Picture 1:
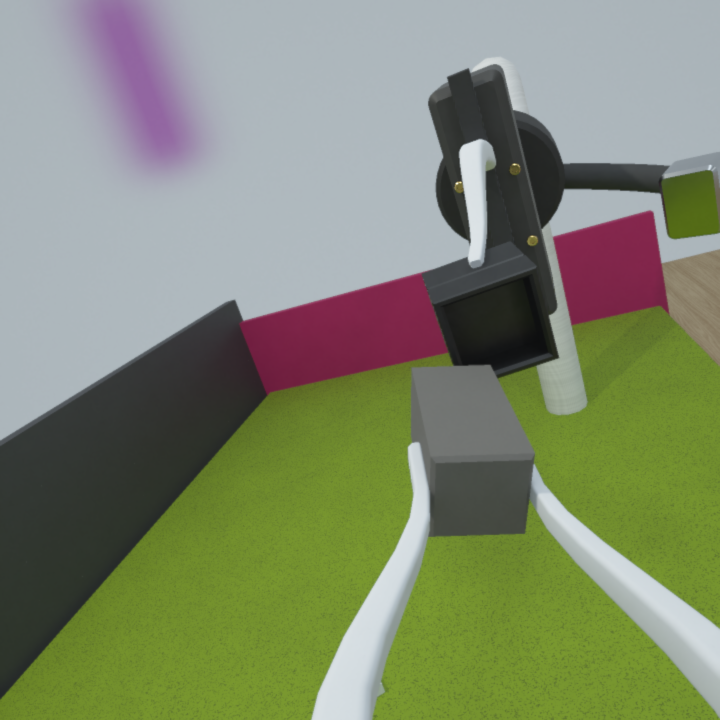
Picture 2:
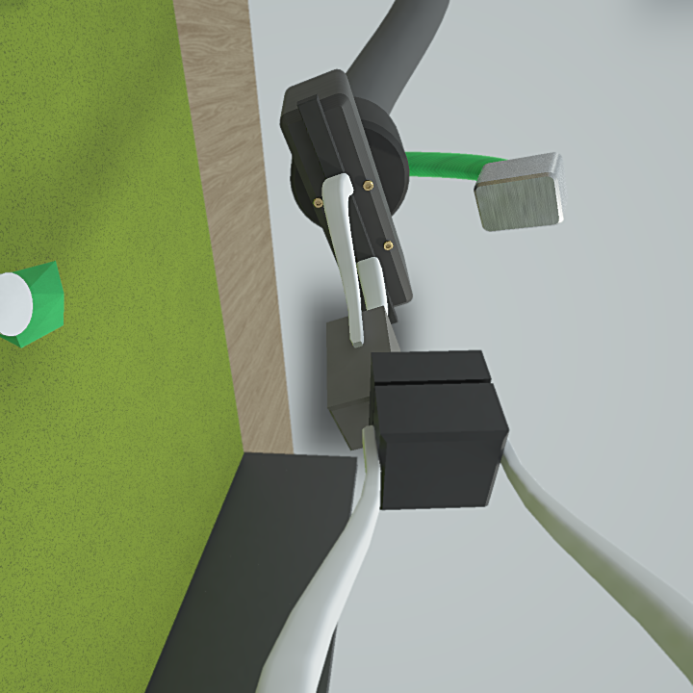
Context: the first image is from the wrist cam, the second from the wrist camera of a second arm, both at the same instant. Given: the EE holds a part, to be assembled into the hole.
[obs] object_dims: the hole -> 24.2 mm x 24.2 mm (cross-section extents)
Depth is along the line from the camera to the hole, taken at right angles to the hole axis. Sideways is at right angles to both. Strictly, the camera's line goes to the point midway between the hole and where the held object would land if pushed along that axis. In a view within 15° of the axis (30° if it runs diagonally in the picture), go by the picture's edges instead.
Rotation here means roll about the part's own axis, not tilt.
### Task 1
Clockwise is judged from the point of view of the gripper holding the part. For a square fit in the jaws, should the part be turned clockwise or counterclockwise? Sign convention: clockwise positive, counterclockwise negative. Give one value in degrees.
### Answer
0
